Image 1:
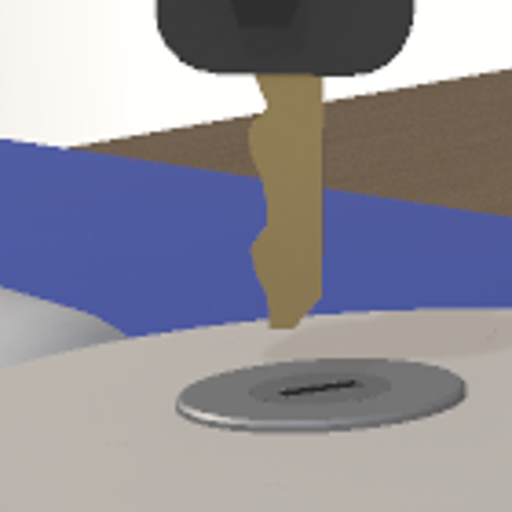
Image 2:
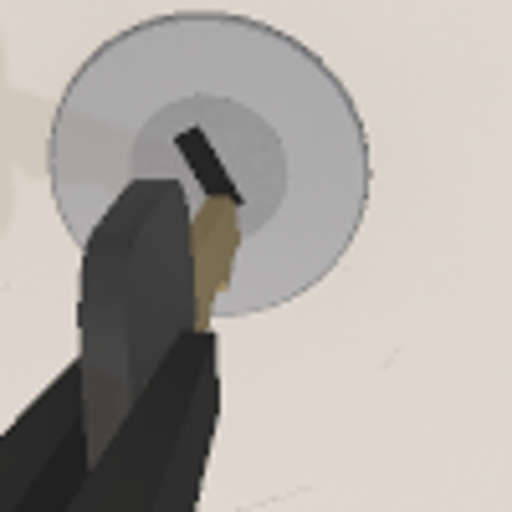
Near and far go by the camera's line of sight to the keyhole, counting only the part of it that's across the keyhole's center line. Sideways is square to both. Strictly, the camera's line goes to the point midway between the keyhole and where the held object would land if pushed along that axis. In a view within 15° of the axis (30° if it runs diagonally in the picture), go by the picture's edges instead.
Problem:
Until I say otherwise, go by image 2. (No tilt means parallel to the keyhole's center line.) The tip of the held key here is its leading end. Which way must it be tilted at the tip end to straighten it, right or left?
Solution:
left
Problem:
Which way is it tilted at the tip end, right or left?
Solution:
right
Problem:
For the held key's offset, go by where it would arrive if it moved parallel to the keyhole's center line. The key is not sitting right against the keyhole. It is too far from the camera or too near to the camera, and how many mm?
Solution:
Too far from the camera, by 2 mm.
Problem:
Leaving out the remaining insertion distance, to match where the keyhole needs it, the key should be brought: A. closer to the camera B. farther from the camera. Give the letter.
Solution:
A
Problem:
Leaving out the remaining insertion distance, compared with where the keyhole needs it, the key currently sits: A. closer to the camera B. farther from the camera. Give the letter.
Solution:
B
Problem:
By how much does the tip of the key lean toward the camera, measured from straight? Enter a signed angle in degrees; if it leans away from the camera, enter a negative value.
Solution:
-3°
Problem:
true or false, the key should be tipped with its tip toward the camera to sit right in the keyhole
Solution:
true
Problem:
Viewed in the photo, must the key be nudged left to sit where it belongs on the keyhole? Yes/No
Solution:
Yes
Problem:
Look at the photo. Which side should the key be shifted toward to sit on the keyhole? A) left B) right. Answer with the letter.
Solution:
A
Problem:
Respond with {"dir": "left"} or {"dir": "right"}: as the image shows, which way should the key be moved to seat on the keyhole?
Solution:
{"dir": "left"}
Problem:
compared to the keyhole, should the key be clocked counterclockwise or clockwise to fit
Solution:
counterclockwise
